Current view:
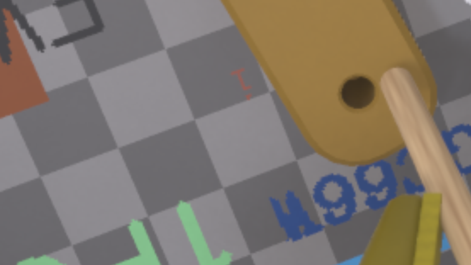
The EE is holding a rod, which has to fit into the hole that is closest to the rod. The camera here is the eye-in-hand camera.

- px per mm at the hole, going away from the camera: 6.9
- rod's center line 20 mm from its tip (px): [429, 152]
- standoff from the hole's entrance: 2.0 mm
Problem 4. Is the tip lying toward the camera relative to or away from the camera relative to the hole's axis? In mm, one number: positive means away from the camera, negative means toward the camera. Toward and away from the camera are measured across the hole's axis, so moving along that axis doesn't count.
-0.4
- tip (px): [396, 82]
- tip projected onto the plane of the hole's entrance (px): [394, 78]
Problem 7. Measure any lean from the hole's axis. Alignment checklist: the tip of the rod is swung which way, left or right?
left
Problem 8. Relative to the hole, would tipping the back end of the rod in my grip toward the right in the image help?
No
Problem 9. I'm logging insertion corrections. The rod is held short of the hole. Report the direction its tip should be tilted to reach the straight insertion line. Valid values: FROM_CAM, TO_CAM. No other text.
FROM_CAM
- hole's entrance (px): [358, 93]
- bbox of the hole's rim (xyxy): [341, 77, 375, 109]
